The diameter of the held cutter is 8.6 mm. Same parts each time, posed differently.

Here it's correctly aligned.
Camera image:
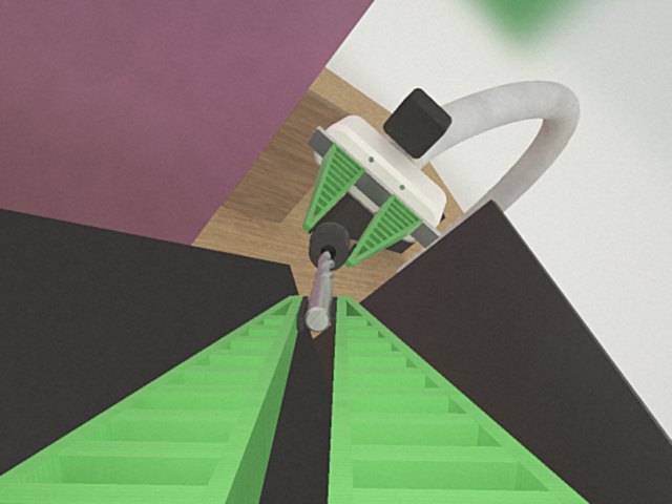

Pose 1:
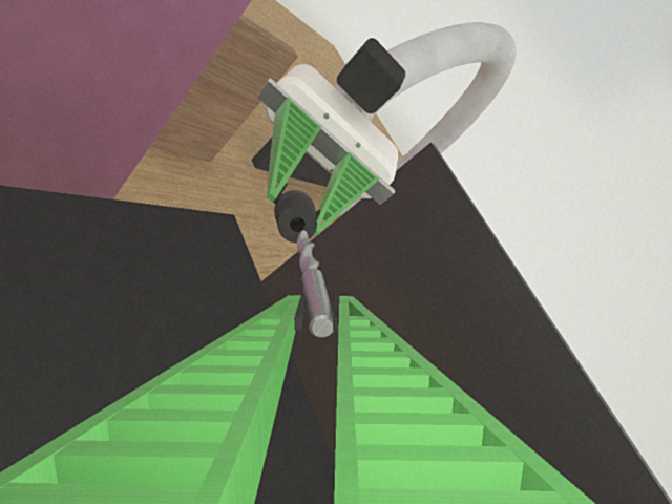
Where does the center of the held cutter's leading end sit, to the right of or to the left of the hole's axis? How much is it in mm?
2.0 mm right

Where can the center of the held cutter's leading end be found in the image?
[304, 238]

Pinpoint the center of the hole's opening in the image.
[297, 224]

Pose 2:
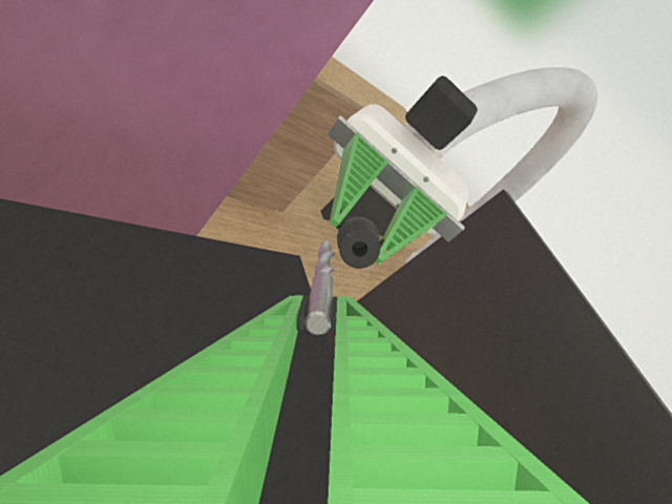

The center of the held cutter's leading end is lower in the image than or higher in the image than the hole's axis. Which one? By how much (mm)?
2.9 mm higher

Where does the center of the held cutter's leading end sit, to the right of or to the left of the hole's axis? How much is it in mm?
17.3 mm left

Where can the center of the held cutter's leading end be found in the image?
[327, 248]

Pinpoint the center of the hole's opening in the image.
[359, 249]

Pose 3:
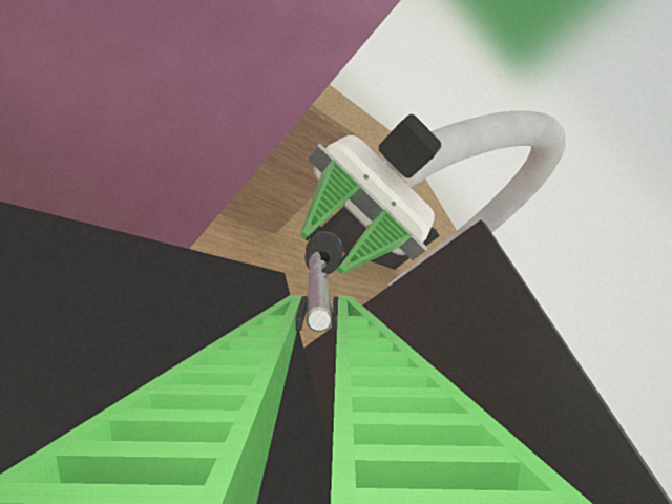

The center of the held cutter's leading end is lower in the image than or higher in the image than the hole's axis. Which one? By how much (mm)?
7.3 mm higher

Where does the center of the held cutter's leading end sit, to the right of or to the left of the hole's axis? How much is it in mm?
1.0 mm left

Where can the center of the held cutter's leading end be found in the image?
[317, 259]

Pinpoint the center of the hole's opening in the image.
[322, 258]

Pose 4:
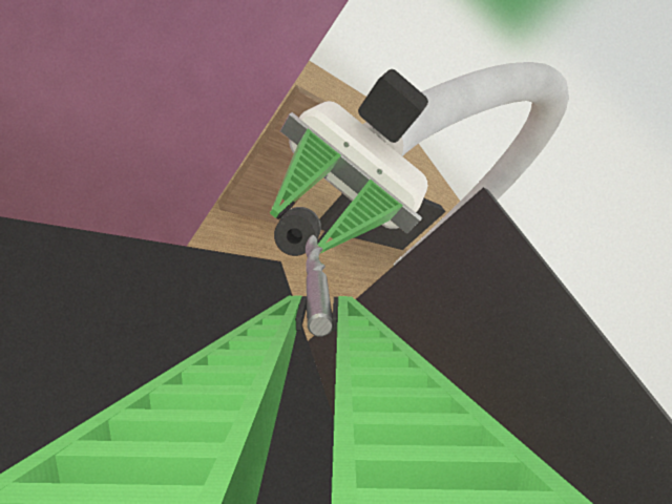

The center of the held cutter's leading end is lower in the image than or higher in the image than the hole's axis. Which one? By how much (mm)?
1.6 mm lower

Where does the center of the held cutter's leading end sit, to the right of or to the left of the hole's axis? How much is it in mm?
11.2 mm right

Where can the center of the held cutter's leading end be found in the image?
[313, 242]

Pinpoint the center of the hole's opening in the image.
[294, 236]

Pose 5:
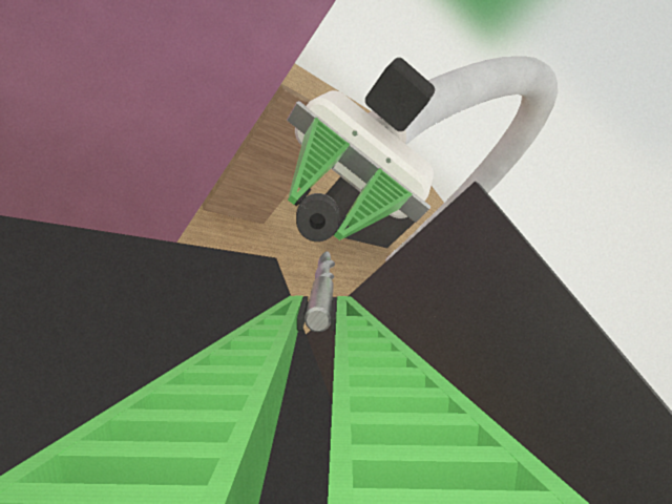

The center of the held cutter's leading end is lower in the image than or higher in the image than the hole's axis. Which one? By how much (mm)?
18.8 mm lower

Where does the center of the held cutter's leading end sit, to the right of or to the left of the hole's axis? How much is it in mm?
5.1 mm right

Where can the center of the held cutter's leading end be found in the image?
[327, 259]

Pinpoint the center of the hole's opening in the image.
[317, 221]

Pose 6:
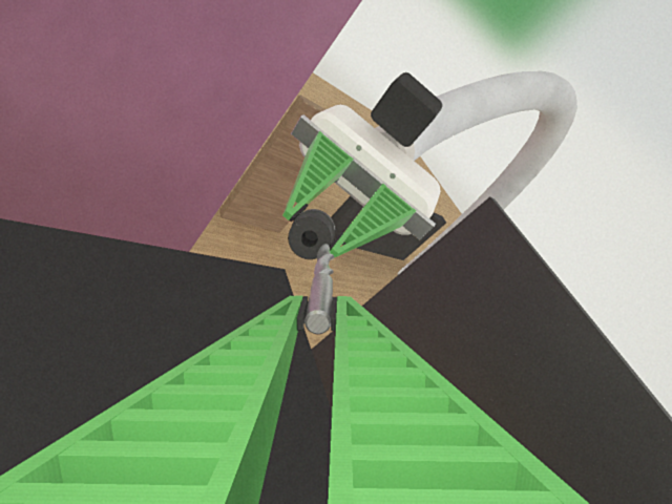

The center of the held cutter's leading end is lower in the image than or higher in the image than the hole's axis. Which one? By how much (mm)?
6.5 mm lower

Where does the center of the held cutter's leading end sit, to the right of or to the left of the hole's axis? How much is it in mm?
8.7 mm right

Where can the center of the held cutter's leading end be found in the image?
[326, 251]

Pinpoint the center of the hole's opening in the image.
[309, 238]

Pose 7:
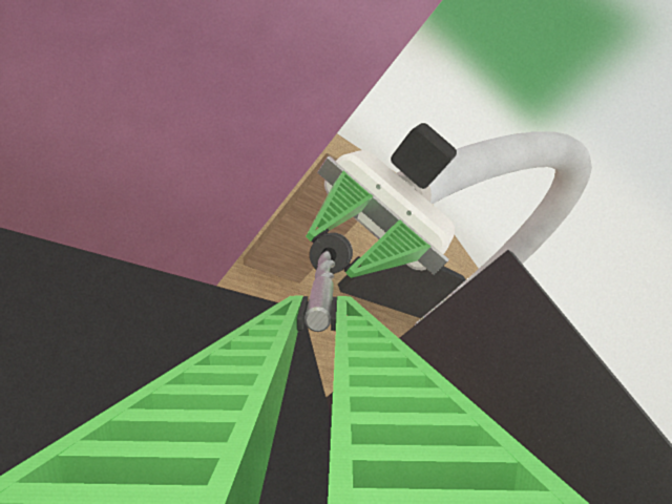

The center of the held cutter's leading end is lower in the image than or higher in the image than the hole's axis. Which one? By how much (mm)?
1.1 mm lower

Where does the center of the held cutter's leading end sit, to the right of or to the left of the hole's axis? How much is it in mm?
0.9 mm right

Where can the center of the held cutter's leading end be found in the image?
[327, 259]

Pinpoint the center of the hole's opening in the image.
[328, 255]
